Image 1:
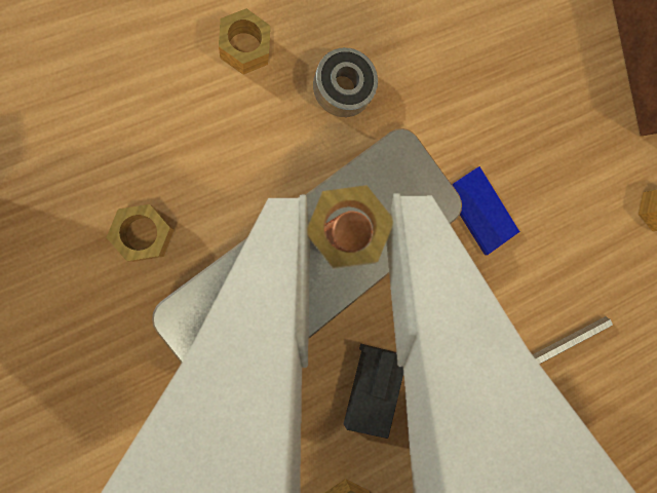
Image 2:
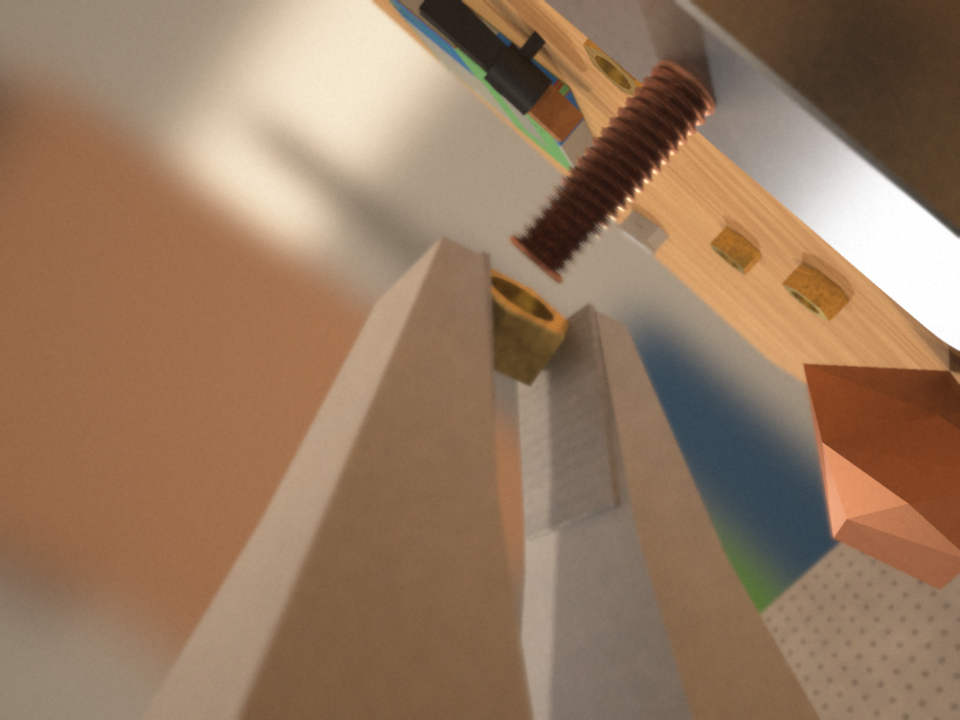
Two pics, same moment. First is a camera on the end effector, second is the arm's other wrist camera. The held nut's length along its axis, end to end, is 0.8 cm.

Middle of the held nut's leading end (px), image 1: x=348, y=231
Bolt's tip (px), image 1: x=353, y=231
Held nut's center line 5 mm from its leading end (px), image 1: x=349, y=228
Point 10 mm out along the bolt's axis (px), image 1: x=363, y=227
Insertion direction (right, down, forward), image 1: [-0.18, 0.05, 0.98]
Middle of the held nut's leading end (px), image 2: x=521, y=298
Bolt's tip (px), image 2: x=534, y=261
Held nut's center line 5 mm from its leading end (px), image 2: x=503, y=326
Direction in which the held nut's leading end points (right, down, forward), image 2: [0.52, -0.79, -0.33]
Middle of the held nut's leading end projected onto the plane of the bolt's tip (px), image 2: x=545, y=271
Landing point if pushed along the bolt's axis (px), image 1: x=343, y=232

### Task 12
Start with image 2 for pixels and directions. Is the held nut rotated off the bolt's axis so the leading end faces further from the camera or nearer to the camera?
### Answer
Nearer

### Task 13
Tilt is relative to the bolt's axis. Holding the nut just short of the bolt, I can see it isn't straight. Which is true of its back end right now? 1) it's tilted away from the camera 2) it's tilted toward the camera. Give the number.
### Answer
1

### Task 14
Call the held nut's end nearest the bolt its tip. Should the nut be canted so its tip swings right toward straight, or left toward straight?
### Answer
Right

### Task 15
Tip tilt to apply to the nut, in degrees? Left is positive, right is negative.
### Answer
-8°

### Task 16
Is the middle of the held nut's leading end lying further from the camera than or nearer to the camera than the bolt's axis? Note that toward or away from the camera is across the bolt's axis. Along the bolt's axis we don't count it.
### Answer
Further

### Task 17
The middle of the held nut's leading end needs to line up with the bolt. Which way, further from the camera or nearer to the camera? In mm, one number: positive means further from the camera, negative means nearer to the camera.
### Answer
-0.9
